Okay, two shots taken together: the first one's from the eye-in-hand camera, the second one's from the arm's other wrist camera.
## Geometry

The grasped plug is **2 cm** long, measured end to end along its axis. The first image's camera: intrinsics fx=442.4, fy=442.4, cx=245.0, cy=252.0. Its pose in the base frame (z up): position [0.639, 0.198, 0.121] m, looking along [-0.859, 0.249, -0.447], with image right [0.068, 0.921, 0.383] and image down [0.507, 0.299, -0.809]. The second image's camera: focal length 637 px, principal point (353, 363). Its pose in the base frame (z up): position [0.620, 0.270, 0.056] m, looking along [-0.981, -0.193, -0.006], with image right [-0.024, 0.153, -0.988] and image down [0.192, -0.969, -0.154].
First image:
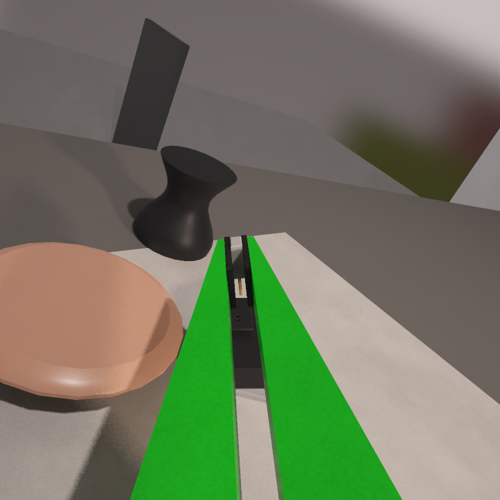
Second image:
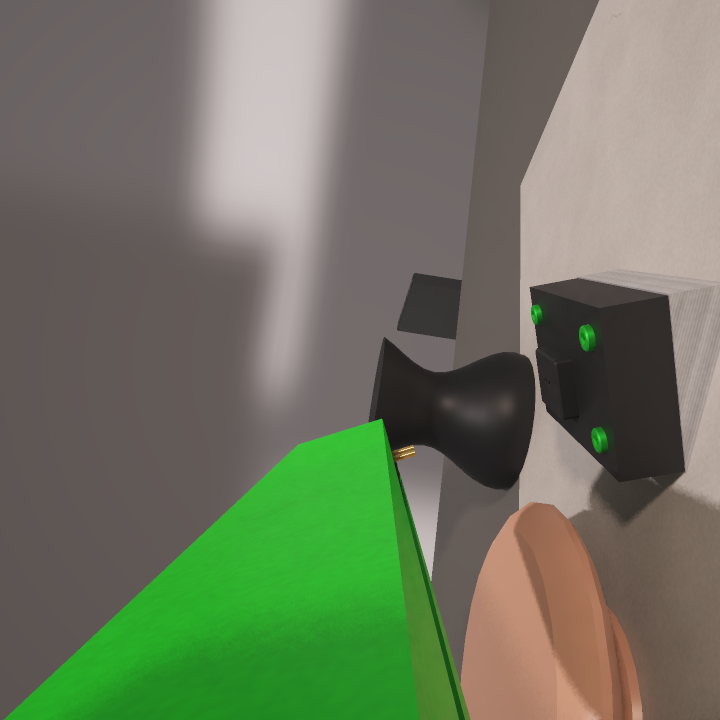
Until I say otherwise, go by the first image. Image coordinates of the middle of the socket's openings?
(237, 317)

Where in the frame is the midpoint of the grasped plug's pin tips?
(240, 292)

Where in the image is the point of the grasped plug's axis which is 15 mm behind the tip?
(237, 254)

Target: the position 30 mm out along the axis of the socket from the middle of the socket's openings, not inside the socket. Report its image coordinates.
(241, 255)

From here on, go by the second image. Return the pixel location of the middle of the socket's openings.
(547, 383)

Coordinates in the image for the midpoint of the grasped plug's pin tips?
(414, 450)

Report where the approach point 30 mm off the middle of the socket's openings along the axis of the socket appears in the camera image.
(397, 409)

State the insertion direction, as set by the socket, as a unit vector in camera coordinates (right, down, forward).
[0.98, -0.18, -0.06]

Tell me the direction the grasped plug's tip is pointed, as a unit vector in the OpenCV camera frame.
[0.95, -0.30, -0.06]

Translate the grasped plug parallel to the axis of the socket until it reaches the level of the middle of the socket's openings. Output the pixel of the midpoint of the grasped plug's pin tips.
(584, 420)

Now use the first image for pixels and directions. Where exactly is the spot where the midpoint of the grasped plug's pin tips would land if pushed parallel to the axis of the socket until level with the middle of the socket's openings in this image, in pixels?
(237, 355)

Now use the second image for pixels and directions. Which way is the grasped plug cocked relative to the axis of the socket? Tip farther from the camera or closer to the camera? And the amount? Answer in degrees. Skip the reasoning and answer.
closer, 1°

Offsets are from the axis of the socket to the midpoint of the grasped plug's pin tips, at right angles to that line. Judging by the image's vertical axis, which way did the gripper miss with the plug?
Down

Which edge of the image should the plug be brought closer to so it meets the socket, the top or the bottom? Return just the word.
top

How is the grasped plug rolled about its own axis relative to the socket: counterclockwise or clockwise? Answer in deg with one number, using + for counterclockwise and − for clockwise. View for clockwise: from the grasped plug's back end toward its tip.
0

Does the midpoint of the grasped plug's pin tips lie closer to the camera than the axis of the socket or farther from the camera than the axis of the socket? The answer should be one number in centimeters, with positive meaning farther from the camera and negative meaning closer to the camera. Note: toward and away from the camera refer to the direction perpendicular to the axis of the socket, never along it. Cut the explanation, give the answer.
-2.02

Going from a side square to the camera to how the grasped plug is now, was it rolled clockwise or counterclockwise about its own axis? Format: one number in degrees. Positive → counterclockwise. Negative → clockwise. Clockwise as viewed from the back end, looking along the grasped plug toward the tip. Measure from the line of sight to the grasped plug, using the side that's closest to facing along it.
-19

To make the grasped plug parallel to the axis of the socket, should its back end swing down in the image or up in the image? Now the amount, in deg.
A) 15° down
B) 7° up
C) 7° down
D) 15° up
B

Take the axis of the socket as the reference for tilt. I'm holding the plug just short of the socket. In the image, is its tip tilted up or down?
Up

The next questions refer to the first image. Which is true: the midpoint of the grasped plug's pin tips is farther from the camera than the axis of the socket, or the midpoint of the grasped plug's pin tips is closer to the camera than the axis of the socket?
closer
